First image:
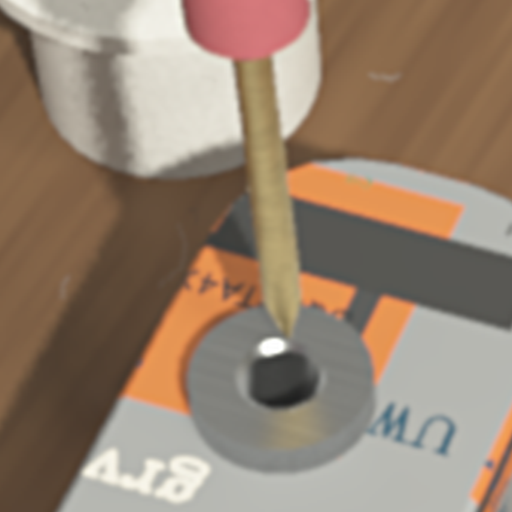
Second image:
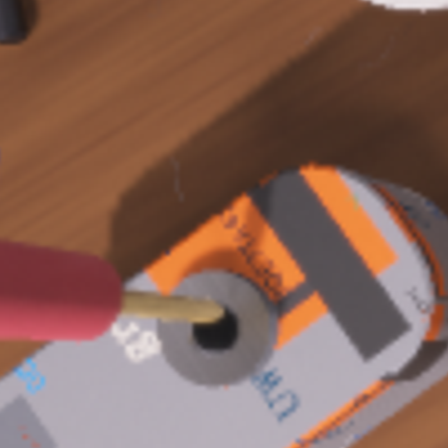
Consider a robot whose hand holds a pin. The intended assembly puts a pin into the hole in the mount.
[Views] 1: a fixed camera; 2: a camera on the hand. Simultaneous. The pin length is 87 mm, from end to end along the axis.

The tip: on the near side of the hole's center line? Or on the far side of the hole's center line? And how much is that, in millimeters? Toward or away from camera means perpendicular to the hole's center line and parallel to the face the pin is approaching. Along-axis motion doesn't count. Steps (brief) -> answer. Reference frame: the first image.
The first image: tip at [287, 335], hole at [281, 375]
The second image: tip at [223, 312], hole at [213, 328]
Let g be the gap along the axis, d the offset away from the first image's camera, and s the offset to the right in the first image
s ≈ 0.8 mm
In the first image it looks 3.0 mm out along the axis: 0.63 g + 0.78 d = 3.0
In the second image it looks -1.1 mm out along the axis: 0.4 g - 0.42 d - 0.81 s = -1.1
Solving: g = 1.6 mm, d = 2.6 mm
Final answer: 2.6 mm to the far side

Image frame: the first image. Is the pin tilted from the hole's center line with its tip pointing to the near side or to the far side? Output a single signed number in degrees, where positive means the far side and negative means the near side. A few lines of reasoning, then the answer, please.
If it were straight, the pin would be seen about 40° from end-on
It's seen about 41° from end-on
Its rear end leans 41 - 40 = 1° to the far side, so its tip points to the near side
Final answer: -1

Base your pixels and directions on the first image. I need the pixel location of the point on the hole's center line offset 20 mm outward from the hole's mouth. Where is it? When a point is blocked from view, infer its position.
[263, 198]

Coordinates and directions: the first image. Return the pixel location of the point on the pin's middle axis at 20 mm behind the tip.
[264, 150]

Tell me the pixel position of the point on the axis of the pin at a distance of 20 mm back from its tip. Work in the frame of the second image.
[144, 304]

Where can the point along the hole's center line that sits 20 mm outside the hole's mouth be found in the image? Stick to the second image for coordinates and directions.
[134, 328]

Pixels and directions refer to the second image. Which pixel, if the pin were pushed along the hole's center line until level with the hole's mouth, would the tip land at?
[228, 312]

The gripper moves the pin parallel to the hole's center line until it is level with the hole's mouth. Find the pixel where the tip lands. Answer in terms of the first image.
[288, 348]
